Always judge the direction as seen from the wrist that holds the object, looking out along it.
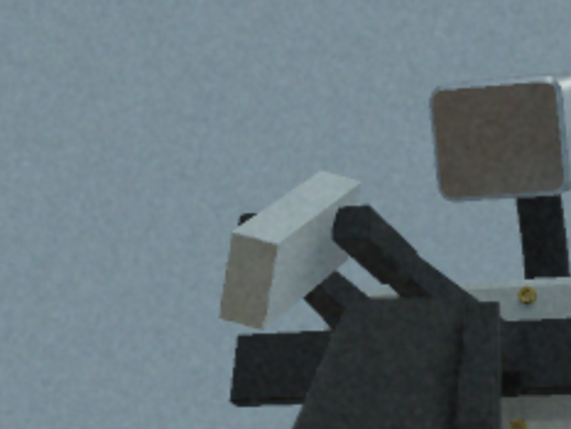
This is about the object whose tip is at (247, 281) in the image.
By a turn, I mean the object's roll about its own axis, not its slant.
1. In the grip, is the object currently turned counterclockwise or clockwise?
Counterclockwise
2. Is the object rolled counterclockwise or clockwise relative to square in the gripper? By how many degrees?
20 degrees counterclockwise
